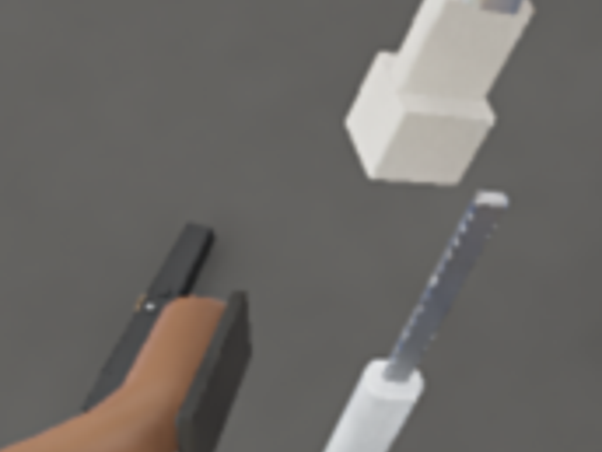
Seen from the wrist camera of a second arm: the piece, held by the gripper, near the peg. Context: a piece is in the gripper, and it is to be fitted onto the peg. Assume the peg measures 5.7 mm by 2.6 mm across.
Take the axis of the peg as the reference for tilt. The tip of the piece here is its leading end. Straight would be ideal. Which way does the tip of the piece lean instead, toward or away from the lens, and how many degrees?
Toward the lens, 12°
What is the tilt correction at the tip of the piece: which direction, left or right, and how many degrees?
Right, 3°
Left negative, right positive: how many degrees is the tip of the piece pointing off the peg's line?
-3°
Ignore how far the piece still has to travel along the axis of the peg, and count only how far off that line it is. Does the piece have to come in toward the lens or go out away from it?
out
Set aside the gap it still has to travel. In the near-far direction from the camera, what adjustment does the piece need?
Move it farther from the camera.
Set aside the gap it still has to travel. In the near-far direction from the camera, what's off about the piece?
It's too near the camera.
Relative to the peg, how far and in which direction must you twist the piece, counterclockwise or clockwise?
Twist it 13° clockwise.
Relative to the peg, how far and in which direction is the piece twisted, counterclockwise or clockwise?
It's twisted 13° counterclockwise.
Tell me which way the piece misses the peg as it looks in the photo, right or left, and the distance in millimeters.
Left, 17 millimeters
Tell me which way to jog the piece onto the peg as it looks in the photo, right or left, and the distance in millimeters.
Right, 17 millimeters
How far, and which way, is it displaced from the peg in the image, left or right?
17 mm left
